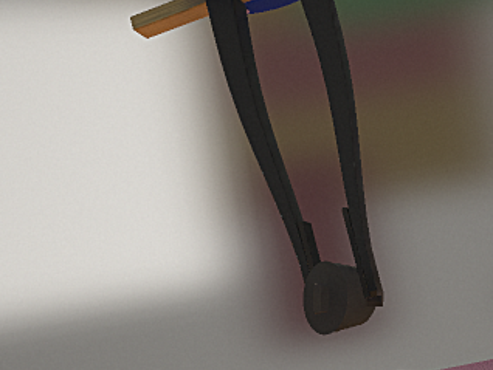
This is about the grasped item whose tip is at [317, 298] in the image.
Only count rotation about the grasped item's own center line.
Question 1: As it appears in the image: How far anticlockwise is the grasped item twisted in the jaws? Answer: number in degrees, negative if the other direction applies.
-17
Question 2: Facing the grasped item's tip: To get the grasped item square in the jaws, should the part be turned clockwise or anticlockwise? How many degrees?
17° anticlockwise
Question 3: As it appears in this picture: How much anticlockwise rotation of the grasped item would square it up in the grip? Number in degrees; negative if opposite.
17
